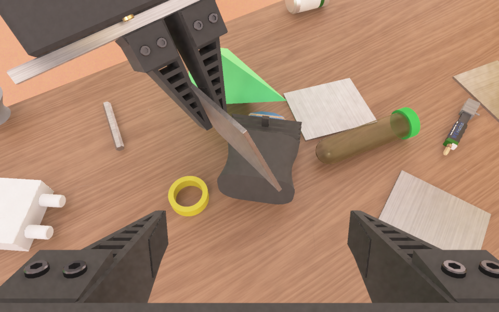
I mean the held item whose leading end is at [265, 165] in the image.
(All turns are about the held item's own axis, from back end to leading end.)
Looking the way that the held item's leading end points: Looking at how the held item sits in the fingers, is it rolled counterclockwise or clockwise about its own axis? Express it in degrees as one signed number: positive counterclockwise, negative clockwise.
-13
